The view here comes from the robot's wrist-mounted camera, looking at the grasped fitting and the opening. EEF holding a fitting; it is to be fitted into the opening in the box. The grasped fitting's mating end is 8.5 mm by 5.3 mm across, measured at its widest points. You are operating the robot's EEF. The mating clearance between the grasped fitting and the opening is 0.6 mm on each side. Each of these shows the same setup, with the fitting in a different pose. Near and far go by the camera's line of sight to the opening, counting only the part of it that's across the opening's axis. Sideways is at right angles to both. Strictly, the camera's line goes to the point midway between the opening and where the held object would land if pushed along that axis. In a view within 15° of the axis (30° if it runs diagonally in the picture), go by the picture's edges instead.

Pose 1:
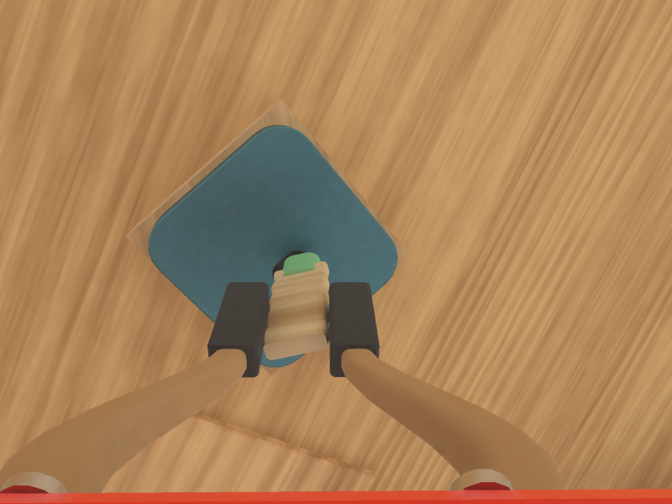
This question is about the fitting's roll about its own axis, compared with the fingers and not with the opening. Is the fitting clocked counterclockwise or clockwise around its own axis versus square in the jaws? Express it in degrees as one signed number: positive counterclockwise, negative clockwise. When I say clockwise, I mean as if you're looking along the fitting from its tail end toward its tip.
14
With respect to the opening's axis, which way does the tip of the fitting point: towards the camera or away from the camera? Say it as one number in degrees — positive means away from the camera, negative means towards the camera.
-6
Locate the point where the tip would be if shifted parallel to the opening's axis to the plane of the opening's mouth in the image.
(300, 259)
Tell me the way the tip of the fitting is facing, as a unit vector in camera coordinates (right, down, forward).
[-0.02, -0.43, 0.90]

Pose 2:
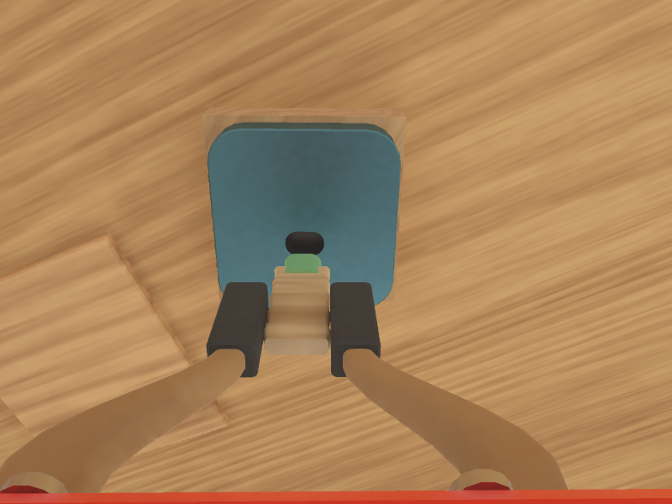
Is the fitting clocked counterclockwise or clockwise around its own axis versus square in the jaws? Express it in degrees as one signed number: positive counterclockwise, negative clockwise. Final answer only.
0
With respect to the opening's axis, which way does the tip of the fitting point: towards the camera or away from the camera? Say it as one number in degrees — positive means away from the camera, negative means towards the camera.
0
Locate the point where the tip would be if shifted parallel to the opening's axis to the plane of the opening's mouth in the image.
(304, 243)
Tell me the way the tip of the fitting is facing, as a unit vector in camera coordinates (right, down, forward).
[-0.02, -0.43, 0.90]

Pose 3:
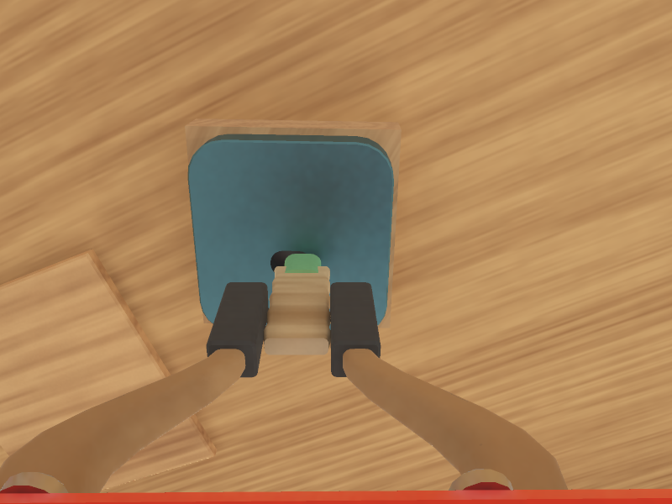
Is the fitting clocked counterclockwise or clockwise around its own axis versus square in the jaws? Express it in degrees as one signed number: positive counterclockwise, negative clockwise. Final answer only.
0
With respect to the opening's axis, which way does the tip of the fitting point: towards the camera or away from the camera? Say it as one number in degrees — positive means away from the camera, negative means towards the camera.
-2
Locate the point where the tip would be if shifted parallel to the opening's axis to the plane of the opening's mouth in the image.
(303, 262)
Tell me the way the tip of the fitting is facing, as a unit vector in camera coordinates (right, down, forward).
[-0.02, -0.43, 0.90]

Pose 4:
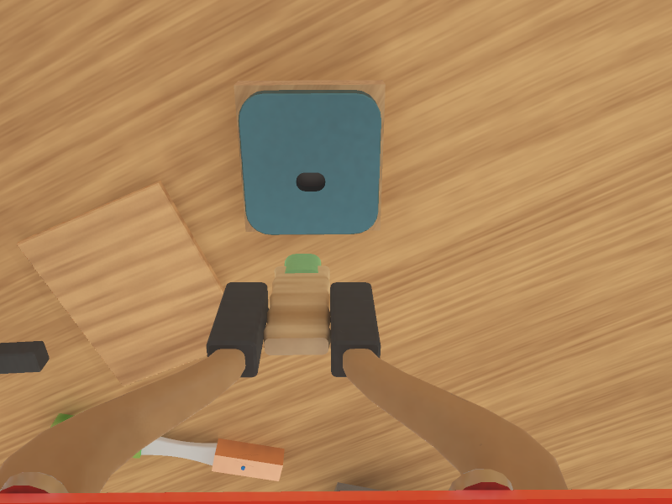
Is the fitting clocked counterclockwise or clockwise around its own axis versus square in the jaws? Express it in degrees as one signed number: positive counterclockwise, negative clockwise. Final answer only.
1
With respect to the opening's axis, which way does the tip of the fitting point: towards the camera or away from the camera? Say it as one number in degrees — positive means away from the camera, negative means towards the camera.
0
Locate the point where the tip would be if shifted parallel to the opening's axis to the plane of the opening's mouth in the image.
(309, 180)
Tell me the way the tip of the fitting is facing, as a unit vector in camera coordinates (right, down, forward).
[-0.02, -0.43, 0.90]

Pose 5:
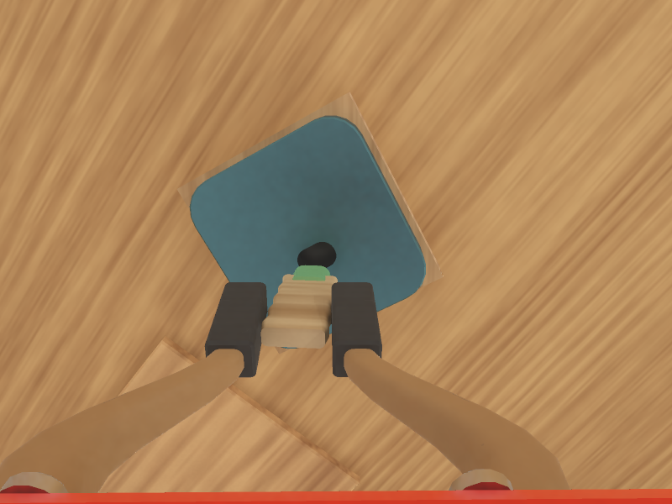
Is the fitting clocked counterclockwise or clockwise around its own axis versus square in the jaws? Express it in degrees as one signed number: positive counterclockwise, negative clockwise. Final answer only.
0
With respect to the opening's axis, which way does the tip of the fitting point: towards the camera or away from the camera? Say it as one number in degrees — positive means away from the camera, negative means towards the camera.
0
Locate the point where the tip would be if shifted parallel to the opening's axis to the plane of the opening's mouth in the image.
(314, 268)
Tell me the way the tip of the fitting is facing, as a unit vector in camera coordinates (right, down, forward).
[0.06, -0.29, 0.95]

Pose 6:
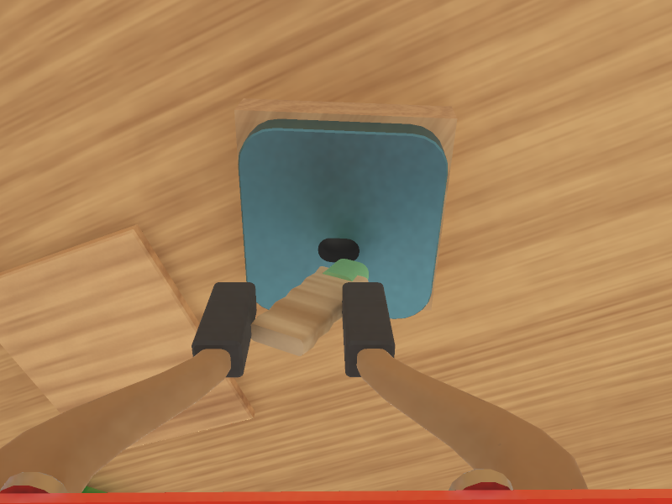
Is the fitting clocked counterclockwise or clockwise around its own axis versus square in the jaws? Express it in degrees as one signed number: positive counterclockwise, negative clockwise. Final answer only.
-2
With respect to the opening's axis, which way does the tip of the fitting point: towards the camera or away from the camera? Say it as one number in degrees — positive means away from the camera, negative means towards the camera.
5
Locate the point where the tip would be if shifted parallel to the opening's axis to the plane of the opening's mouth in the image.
(353, 260)
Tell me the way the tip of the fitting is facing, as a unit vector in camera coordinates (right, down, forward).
[0.45, -0.35, 0.82]

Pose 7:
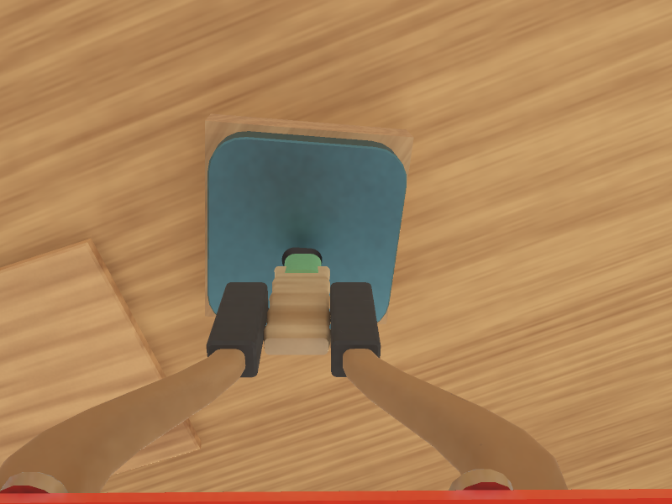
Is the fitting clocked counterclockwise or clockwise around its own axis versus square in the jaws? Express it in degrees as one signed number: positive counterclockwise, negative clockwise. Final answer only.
0
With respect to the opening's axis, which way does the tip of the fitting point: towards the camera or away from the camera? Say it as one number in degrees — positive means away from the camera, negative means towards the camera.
-2
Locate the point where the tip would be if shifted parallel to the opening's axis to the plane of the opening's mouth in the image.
(302, 254)
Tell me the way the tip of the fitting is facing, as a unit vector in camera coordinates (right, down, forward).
[-0.02, -0.43, 0.90]

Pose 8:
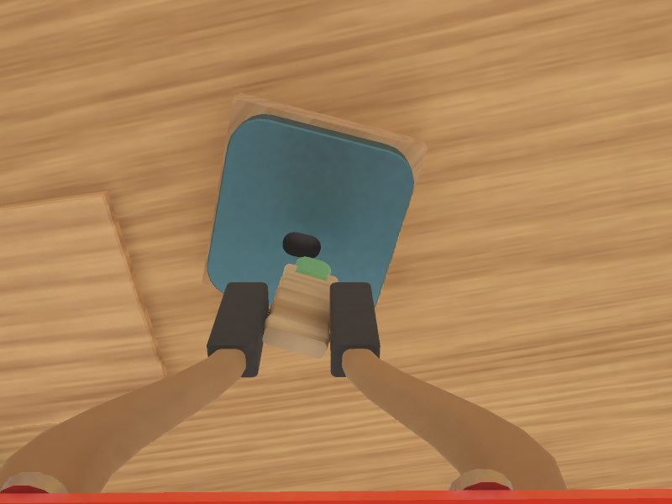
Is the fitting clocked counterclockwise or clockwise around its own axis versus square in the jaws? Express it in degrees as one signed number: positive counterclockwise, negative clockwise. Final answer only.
-16
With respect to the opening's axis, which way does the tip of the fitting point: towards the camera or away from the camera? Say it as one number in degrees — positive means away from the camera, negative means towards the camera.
1
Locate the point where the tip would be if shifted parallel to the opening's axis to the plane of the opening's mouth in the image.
(315, 248)
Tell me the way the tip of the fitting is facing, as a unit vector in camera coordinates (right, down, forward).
[0.06, -0.37, 0.93]
